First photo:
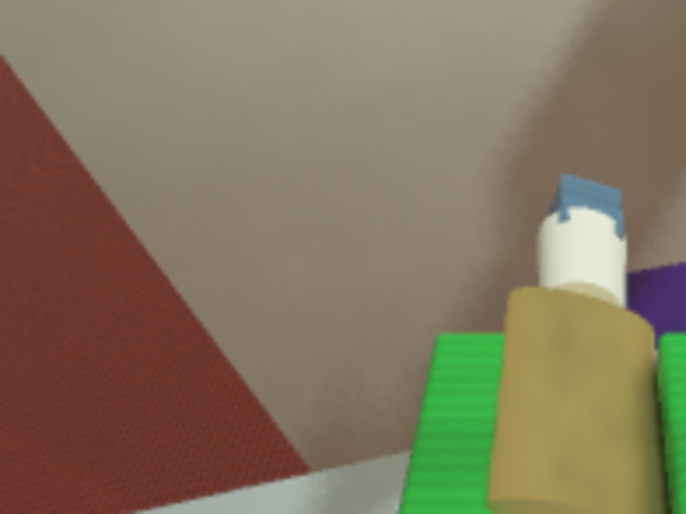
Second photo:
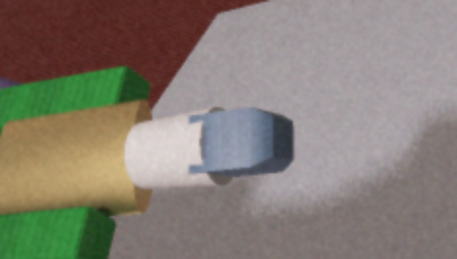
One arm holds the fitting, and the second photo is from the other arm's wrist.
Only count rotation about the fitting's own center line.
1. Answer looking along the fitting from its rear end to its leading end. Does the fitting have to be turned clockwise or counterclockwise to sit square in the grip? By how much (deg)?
counterclockwise, 18°
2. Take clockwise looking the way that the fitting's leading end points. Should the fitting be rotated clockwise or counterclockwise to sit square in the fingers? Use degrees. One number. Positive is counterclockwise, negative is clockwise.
18
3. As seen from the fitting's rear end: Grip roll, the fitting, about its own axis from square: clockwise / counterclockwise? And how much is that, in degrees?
clockwise, 18°
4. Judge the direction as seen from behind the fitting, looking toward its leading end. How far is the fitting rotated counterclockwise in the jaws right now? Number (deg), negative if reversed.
-18
